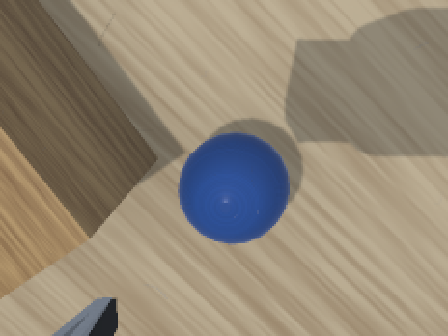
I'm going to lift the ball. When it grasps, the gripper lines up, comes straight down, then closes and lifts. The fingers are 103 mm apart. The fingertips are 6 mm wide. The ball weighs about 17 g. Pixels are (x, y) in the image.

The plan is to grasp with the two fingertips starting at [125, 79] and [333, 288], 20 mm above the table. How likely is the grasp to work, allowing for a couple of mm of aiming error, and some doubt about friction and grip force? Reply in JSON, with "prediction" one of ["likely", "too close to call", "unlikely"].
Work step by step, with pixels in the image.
Way in: clear.
The fingers overlap it by 18 mm from their tips.
Width at the pads: 37 mm
Once gripped, the pads press on it about 10° from head-on.
Weight: about 17 g
Center of mass: [234, 187], 0 mm horizontally from the middle of where it's gripped
The pads can hold that.
Answer: {"prediction": "likely"}
